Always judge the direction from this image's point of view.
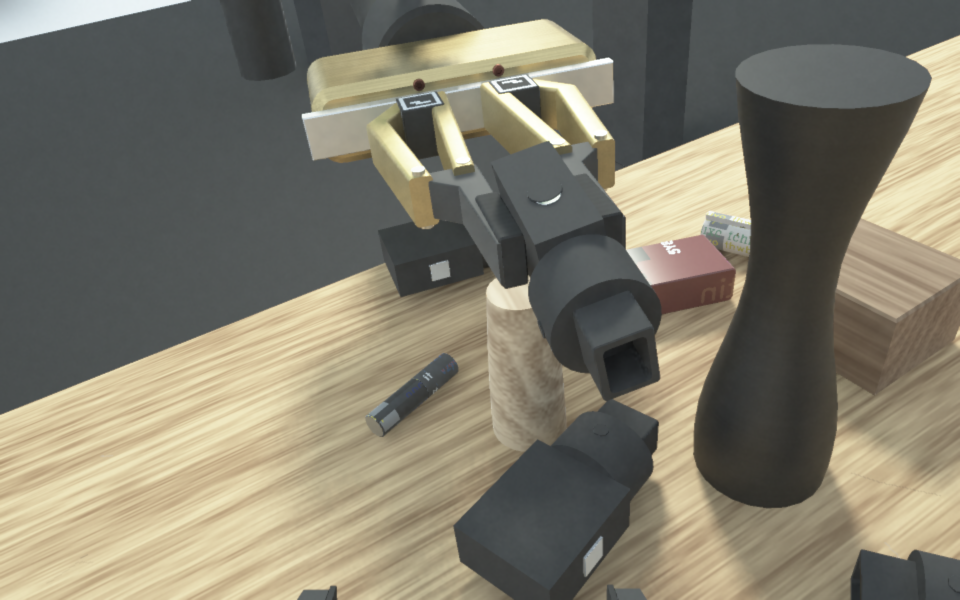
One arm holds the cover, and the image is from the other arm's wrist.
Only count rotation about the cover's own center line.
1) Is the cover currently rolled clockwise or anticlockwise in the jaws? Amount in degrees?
11° anticlockwise
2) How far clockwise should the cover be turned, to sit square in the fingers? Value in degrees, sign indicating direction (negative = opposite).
+11
